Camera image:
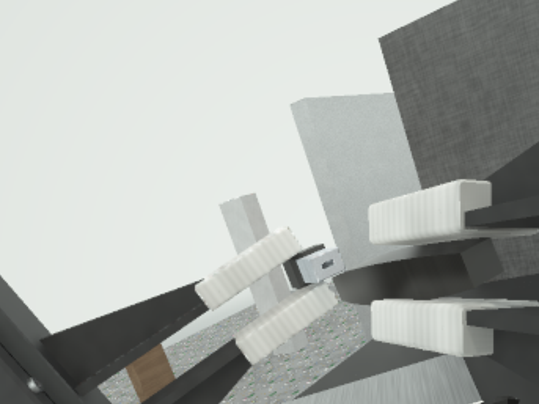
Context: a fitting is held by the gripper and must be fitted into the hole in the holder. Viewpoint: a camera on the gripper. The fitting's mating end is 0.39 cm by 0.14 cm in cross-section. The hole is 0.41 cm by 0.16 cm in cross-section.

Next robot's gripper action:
Tilt the fitting's tail end 3° down in the image, pivoting on its tip. Shift the fitting 6.5 mm up in the image and 0.8 mm toward the camera. Then guide it straight in.

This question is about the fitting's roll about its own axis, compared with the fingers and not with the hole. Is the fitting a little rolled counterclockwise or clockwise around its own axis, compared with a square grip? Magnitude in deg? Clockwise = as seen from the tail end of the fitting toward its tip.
Hard to tell from this view: probably between 13° counterclockwise and 44° counterclockwise. I'd look again from closer, or from another side.

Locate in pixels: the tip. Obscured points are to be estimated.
(333, 285)

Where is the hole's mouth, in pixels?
(328, 264)

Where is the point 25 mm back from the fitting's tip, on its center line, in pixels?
(368, 280)

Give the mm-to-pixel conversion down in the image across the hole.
3.3
